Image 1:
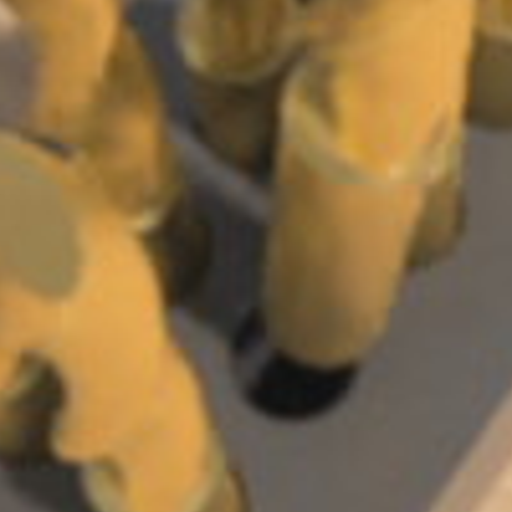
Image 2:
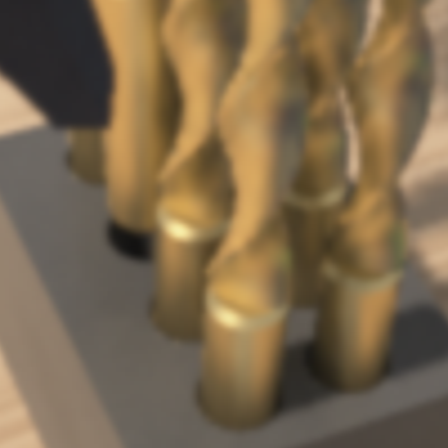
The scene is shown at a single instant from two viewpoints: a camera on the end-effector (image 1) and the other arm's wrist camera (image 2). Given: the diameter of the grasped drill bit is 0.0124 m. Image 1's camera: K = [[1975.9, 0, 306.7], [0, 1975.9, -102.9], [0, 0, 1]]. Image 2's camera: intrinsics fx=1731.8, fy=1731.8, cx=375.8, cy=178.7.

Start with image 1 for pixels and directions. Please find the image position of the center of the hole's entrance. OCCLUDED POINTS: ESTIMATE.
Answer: [292, 354]

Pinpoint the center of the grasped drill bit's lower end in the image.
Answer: [323, 306]

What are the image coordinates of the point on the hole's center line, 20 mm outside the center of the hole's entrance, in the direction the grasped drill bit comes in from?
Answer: [280, 298]

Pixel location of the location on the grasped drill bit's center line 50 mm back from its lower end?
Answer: [361, 124]

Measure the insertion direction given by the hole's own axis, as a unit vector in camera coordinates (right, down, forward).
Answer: [0.05, 0.47, 0.88]

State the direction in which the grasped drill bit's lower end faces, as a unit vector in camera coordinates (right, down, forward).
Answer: [-0.05, 0.46, 0.88]

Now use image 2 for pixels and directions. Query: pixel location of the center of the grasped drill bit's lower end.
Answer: [147, 206]

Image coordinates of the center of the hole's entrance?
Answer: [147, 231]

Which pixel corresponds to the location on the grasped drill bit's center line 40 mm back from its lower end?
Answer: [136, 32]

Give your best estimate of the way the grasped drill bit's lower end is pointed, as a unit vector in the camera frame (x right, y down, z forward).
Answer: [-0.06, 0.66, 0.75]

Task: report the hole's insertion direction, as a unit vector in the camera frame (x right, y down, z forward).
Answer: [-0.11, 0.72, 0.69]

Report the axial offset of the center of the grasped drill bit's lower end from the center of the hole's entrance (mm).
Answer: 10.1 mm

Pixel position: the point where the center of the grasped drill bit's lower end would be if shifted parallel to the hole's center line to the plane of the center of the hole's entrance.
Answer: [146, 248]

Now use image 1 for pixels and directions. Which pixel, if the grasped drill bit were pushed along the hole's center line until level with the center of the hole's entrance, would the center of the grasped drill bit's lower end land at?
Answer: [327, 334]

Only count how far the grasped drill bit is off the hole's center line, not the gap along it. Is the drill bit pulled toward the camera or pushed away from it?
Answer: pushed

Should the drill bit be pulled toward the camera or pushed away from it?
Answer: pulled

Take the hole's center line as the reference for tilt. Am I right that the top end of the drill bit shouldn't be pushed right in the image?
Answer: Yes

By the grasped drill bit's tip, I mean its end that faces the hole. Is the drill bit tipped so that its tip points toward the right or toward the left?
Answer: Its tip points toward the left.

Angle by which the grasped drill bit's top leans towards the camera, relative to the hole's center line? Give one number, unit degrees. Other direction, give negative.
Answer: 1

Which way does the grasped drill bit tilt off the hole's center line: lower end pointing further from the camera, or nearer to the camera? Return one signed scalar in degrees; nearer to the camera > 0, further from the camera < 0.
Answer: -1

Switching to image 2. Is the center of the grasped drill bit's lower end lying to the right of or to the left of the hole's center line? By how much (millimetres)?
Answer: Left, 0.1 mm

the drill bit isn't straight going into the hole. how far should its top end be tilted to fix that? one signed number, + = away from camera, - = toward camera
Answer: +5°
